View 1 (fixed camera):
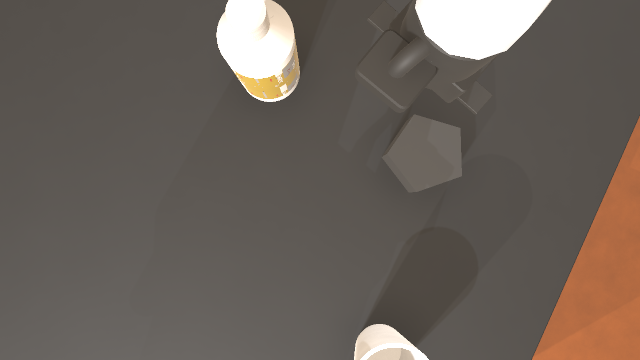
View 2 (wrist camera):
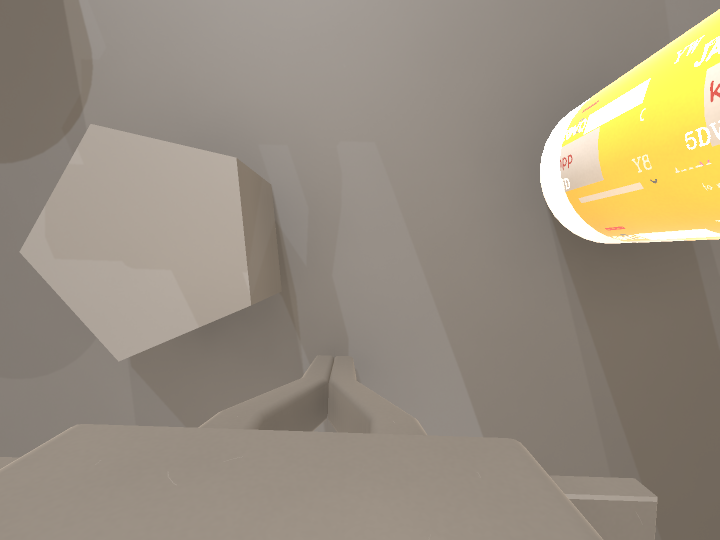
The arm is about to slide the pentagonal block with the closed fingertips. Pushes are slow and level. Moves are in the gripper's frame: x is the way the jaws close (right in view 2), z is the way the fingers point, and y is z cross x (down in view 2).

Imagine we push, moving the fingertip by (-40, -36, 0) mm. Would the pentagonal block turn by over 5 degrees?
No.

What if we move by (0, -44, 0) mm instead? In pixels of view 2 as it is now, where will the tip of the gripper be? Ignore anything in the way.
(337, 267)
